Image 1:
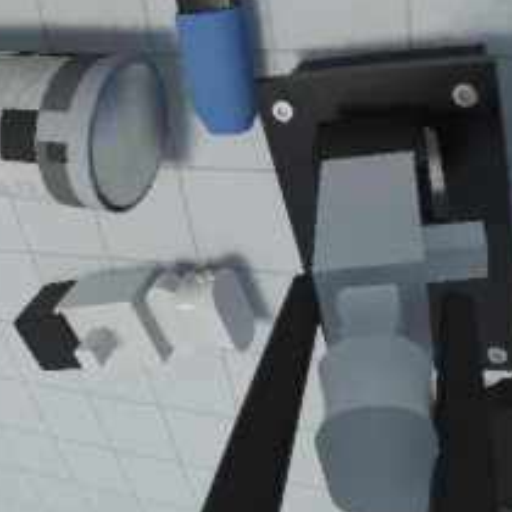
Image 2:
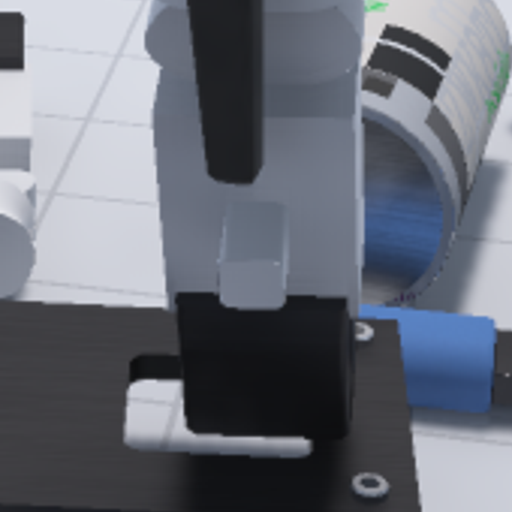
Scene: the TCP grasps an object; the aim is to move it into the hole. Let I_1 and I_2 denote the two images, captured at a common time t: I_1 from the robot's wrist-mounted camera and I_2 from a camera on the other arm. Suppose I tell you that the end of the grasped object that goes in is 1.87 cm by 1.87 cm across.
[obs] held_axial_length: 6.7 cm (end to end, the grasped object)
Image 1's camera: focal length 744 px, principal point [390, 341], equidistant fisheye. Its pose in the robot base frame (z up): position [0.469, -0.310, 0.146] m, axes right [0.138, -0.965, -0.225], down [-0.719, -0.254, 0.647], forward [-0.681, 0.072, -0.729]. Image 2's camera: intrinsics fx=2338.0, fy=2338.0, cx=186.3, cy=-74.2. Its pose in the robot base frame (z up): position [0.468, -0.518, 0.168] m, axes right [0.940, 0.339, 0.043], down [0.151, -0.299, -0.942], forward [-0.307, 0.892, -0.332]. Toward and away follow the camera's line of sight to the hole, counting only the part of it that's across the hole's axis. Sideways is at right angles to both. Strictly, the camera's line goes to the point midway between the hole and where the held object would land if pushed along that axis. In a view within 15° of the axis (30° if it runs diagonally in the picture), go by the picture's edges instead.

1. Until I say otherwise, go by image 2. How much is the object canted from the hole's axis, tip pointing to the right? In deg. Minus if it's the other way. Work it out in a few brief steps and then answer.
Tip at [273, 381]
30 mm back along its center line: [263, 179]
If it were straight, that would be at [288, 144]
The difference has a component of 23.4 px to the left
At about 9.13 px/mm, that's 23.4 / 9.13 = 2.6 mm
Its rear end leans asin(2.6 / 30) = 5° that way, so its tip points to the right
Answer: 5
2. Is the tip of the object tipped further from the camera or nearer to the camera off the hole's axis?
Further
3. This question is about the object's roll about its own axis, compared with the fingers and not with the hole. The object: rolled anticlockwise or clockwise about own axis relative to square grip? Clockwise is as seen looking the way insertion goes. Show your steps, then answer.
Across its tip, its midline runs from [196, 378] to [350, 384]
Square in the fingers, that would run from [200, 367] to [348, 395]
So it's rolled about 12° anticlockwise
Answer: Anticlockwise
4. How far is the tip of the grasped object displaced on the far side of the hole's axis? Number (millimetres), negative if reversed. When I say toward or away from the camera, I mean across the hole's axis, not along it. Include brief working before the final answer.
Image 2: tip at [273, 381], hole at [218, 403]
Image 1: tip at [373, 159], hole at [387, 181]
Let g be the gap along the axis, d the offset away from image 2's camera, and s the offset to the right in image 2
s ≈ 6.2 mm
In image 2 it looks 2.9 mm out along the axis: 0.86 g + 0.51 d - 0.01 s = 2.9
In image 1 it looks -3.9 mm across the axis (right is positive): -0.86 d - 0.51 s = -3.9
Solving: g = 2.9 mm, d = 0.9 mm
Answer: 0.9
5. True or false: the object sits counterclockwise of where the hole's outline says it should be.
False.
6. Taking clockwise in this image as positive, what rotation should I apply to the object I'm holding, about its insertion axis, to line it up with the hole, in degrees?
-5°
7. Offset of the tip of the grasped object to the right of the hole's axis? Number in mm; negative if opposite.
6.2
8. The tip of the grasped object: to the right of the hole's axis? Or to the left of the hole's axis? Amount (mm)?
6.2 mm right
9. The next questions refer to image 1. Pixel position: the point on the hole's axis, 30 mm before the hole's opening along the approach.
[343, 273]
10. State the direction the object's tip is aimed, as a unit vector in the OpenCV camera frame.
[-0.03, -0.70, 0.71]
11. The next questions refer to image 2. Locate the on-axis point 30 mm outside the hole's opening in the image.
[231, 167]
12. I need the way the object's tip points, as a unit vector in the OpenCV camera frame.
[0.06, 0.84, 0.55]
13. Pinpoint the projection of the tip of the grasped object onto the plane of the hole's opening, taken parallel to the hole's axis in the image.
[272, 403]
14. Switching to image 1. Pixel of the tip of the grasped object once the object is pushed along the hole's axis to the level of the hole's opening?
[377, 152]
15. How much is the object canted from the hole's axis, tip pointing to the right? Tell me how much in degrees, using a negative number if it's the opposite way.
-14
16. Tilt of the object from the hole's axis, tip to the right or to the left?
Left
